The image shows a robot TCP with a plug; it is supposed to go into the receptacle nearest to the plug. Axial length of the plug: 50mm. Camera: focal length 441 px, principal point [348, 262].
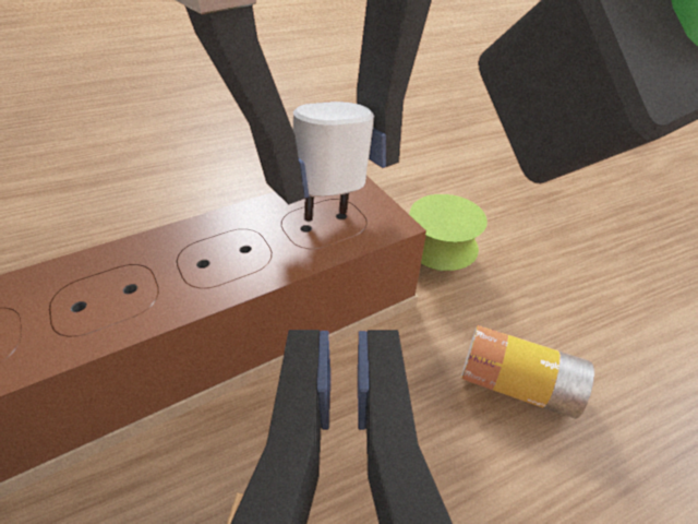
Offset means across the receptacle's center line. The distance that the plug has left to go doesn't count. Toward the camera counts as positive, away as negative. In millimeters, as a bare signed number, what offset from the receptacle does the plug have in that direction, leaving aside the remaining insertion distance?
-2

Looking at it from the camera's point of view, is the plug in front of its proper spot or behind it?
behind

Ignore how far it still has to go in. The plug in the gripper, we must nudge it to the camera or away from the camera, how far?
To the camera, 2 mm.

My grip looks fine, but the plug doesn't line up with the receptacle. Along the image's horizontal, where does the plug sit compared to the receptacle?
To the right of it.

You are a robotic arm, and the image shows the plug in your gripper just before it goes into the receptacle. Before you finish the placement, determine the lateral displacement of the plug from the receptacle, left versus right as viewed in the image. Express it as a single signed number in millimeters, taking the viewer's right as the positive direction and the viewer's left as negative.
+1 mm

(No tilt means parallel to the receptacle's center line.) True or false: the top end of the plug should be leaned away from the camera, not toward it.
False

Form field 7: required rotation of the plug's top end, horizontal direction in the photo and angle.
Left, 5°

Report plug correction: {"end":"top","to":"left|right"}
{"end":"top","to":"left"}

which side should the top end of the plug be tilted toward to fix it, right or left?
left
